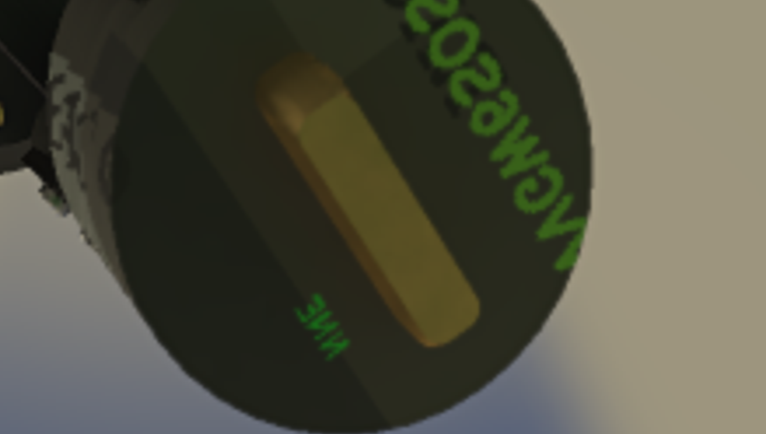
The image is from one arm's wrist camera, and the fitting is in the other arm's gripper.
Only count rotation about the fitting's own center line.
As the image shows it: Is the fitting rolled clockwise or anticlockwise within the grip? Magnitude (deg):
clockwise, 7°
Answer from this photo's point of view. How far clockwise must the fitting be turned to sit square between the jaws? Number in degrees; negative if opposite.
-7
